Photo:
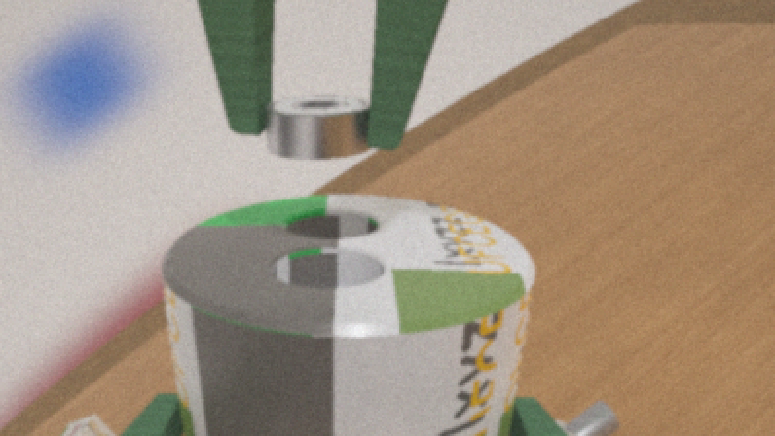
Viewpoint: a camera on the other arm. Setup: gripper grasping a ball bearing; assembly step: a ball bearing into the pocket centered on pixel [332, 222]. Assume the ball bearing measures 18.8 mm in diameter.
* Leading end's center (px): [319, 145]
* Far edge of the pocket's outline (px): [331, 209]
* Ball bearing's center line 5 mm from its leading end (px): [319, 118]
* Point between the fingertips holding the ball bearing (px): [317, 135]
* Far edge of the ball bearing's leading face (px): [320, 134]
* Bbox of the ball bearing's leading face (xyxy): [266, 133, 372, 159]
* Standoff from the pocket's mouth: 18.6 mm
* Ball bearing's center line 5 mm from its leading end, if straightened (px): [319, 118]
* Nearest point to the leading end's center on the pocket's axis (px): [332, 133]
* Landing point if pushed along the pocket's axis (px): [319, 242]

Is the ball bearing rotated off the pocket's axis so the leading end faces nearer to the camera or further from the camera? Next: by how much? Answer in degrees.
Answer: Further, 3 deg

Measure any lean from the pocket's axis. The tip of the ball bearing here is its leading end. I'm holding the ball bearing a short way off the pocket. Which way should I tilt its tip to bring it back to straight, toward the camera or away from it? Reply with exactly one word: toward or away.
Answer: toward

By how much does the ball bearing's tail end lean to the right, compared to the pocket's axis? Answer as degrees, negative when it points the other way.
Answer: -1

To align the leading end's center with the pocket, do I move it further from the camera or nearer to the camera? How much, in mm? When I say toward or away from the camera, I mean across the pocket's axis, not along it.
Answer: Further, 12.0 mm

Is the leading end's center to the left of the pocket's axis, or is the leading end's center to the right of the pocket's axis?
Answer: Left
